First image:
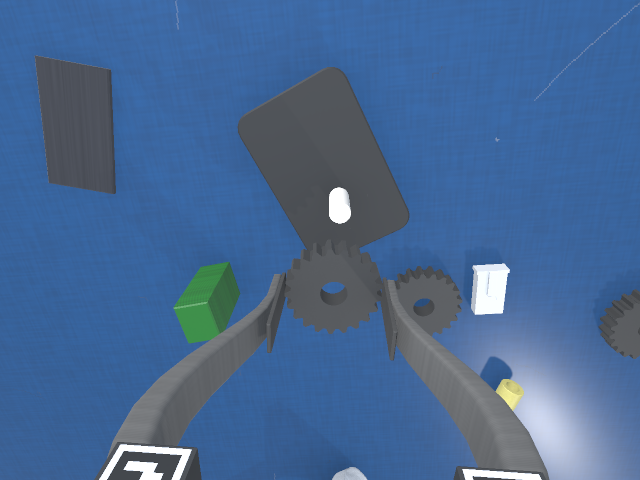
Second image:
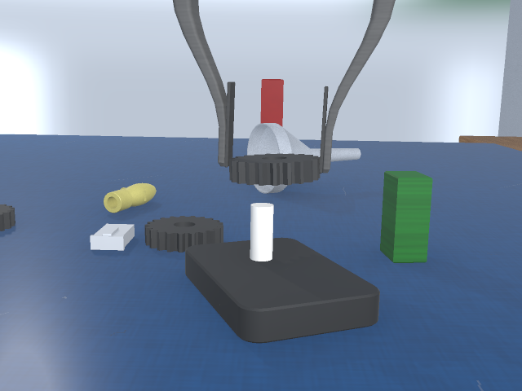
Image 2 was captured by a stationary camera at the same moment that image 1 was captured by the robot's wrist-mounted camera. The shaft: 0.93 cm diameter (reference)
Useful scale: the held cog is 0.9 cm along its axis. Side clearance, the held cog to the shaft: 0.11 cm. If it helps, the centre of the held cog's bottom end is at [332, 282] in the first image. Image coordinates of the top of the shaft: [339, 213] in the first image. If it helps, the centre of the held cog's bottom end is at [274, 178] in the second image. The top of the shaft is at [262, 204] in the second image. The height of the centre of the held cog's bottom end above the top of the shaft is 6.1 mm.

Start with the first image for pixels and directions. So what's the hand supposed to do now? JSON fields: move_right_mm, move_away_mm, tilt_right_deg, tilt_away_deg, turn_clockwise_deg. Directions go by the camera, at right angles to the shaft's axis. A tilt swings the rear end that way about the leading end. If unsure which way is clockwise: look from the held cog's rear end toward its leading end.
{"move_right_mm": 3.6, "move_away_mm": -29.6, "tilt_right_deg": -2, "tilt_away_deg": -1, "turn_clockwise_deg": 0}
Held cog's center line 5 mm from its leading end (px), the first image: [333, 288]
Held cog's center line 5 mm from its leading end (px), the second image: [274, 167]
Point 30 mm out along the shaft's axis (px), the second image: [263, 130]
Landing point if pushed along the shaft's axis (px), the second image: [274, 192]
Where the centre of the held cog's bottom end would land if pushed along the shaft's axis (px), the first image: [332, 275]
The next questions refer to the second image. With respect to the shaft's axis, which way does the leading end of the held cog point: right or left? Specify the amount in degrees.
Right, 2.4 degrees
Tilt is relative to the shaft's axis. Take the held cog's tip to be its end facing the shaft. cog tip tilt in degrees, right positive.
2.4
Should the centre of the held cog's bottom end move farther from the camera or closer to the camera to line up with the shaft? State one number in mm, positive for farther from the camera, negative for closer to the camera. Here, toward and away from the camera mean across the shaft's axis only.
-29.3
